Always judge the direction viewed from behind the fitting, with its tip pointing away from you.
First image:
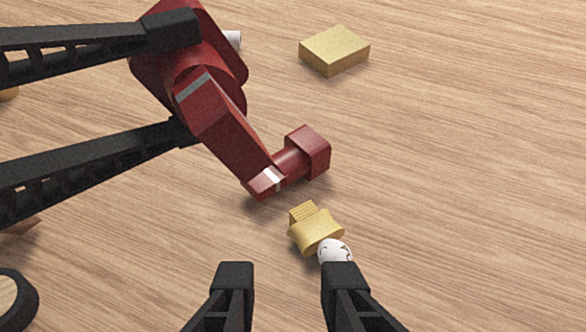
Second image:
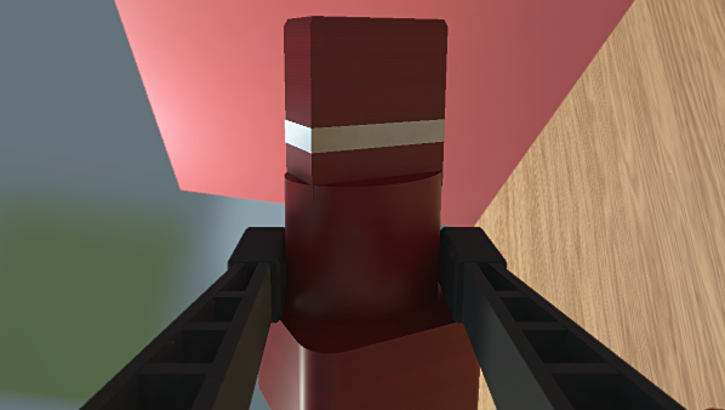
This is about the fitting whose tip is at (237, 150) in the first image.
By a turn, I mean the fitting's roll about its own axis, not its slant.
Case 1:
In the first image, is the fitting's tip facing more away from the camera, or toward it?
toward
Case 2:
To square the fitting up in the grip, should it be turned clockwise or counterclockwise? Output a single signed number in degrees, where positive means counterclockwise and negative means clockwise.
26
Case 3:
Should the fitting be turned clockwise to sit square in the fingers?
no
